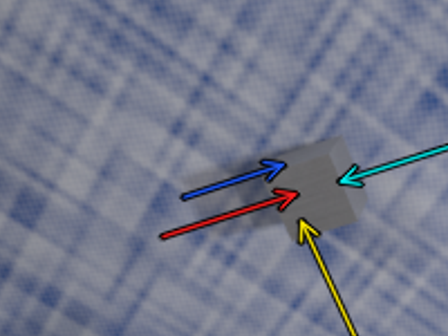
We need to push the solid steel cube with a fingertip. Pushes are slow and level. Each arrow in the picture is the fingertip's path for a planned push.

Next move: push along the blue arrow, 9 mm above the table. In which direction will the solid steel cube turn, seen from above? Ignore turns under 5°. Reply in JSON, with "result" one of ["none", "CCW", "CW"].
{"result": "CW"}
